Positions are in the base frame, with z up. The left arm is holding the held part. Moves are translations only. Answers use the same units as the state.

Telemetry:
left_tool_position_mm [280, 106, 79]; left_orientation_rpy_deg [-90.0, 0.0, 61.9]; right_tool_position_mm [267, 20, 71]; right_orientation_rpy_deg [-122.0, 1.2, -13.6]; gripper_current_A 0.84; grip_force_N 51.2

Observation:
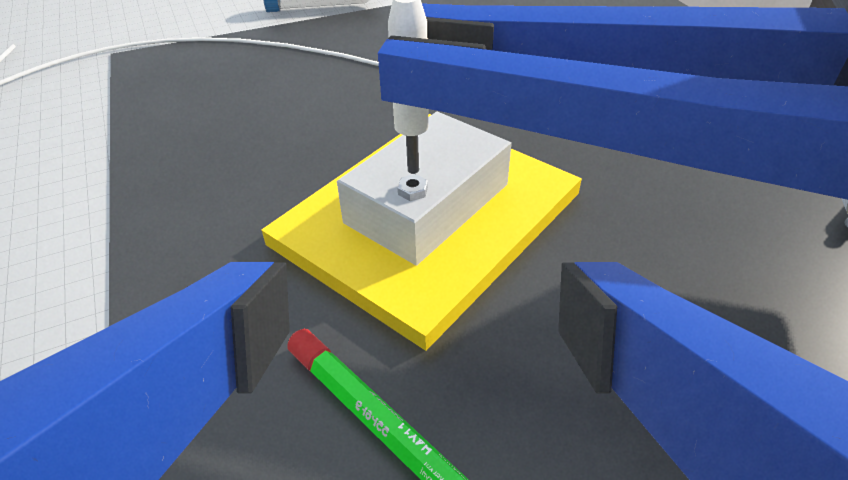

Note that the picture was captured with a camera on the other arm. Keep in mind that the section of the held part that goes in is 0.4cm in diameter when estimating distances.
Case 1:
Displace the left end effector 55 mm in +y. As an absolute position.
[280, 161, 79]
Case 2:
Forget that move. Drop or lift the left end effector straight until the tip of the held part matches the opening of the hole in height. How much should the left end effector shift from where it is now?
[0, 0, -4]
